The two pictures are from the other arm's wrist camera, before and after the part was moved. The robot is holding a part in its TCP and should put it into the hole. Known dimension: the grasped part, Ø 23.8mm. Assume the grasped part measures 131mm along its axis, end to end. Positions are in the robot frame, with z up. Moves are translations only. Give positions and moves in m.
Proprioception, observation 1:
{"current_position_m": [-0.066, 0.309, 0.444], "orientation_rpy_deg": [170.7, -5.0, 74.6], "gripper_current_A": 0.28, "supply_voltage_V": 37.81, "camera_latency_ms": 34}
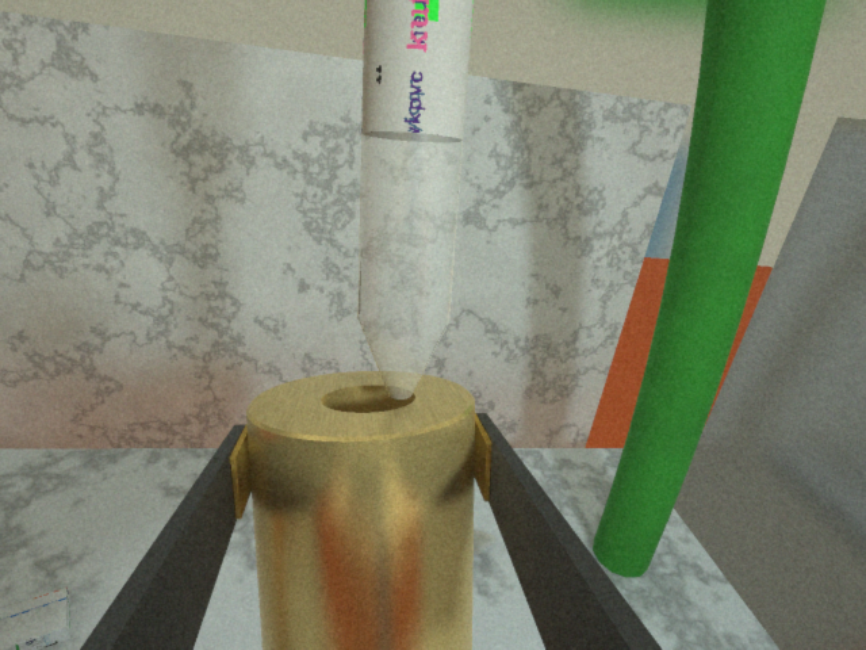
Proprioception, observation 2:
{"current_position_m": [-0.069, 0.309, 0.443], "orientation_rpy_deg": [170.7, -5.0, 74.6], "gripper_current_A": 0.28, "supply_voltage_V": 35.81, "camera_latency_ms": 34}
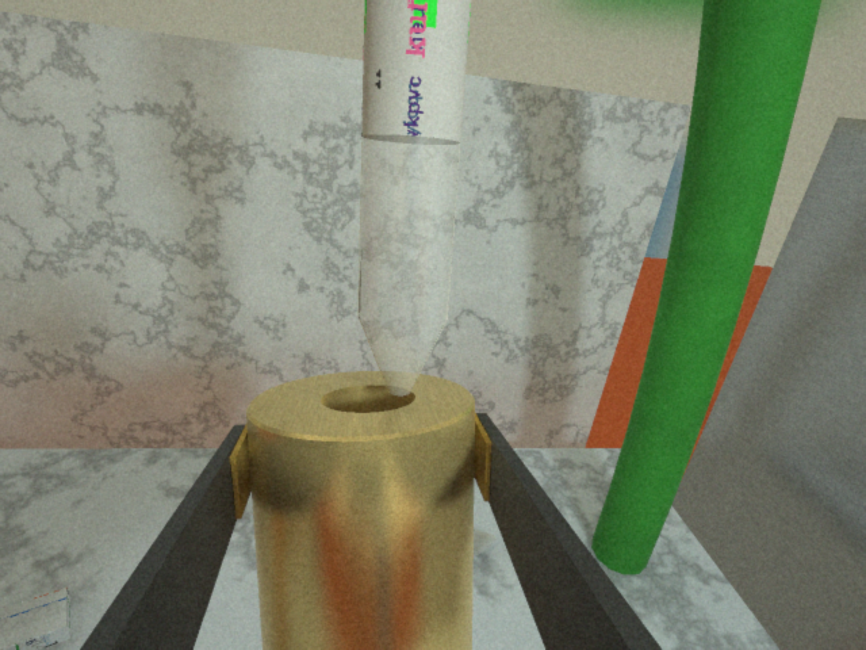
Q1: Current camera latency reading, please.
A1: 34 ms
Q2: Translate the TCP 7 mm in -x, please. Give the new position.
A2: [-0.076, 0.309, 0.443]
